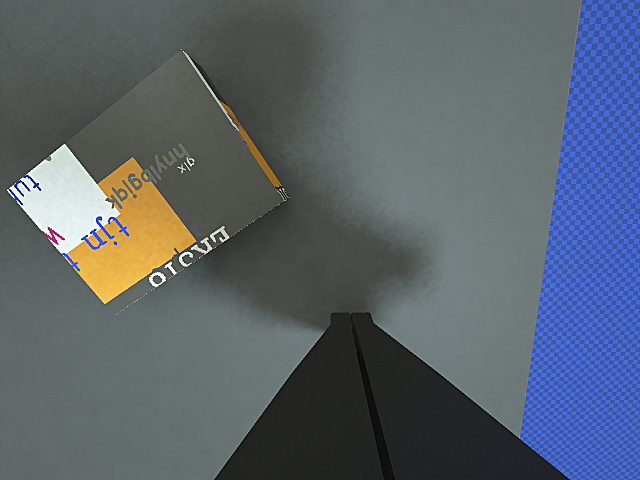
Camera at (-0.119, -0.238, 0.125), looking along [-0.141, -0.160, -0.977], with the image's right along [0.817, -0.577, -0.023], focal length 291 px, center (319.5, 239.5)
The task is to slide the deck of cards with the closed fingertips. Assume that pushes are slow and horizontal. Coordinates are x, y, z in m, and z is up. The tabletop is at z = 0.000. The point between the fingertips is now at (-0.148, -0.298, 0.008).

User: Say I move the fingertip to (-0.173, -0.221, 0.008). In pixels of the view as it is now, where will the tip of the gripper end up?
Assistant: (195, 221)

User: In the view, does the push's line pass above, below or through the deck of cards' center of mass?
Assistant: Through it

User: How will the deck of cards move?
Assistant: It slides along with almost no turn.

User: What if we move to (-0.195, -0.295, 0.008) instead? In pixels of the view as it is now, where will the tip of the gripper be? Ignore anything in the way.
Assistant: (262, 379)

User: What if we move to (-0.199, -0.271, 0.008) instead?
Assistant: (223, 344)
